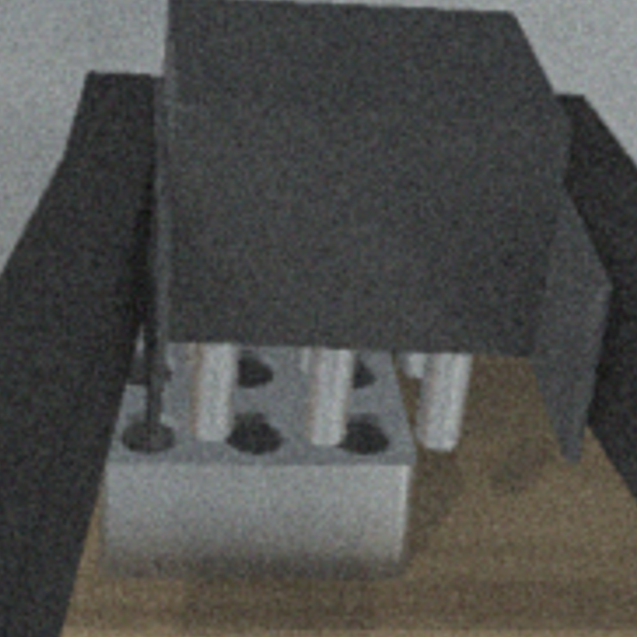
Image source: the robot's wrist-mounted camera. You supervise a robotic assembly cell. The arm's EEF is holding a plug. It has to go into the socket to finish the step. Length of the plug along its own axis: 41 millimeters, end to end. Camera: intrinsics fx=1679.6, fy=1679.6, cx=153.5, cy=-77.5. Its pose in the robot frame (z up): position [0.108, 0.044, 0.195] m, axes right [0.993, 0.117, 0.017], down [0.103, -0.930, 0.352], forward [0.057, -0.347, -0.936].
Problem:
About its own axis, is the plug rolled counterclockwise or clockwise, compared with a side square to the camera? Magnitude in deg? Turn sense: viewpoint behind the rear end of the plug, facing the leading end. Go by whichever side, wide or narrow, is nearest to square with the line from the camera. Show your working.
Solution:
Across its leading end, its midline runs from [191, 389] to [442, 399]
Square to the camera, that would run from [192, 375] to [444, 413]
So it's rolled about 10° counterclockwise
So: counterclockwise, 10°

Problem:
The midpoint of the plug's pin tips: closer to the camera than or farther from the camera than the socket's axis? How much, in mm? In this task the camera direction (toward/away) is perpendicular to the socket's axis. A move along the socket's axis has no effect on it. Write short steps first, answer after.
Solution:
Leading end at [317, 394], socket at [251, 399]
Gap along the axis ≈ 8.5 mm
Pushed straight in, it lands at [313, 459]
Its miss has a component of 53.8 px closer to the camera
Scale that way ≈ 5.57 px/mm
Offset = 53.8 / 5.57 = 9.7 mm
So: closer, 9.7 mm

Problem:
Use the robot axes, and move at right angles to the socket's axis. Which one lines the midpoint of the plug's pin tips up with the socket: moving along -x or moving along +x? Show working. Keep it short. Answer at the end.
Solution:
Move right ≈ -7.3 mm, along [0.99, 0.10, 0.12]
Move farther from the camera ≈ 9.7 mm, along [0.12, 0.01, -0.99]
x: -7.3 × 0.99 + 9.7 × 0.12 = -6.1 mm
So: -x

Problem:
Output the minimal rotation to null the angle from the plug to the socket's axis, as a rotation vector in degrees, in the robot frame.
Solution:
[-1, 0, 2]

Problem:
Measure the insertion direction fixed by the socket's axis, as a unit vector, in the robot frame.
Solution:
[0.10, -1.00, 0.00]

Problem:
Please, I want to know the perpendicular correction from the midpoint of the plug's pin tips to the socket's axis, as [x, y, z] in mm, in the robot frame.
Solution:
[-6.0, -0.6, -10.5]

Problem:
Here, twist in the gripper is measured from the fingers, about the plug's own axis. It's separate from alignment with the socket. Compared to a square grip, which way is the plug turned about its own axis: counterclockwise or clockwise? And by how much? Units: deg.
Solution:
0°

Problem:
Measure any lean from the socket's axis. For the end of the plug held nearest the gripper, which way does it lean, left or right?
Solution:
right

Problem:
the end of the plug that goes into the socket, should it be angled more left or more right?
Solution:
right

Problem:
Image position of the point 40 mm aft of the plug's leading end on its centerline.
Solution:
[356, 62]

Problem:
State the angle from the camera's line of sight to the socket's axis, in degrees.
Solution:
54°

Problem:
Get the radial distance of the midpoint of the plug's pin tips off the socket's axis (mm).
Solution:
12.1 mm
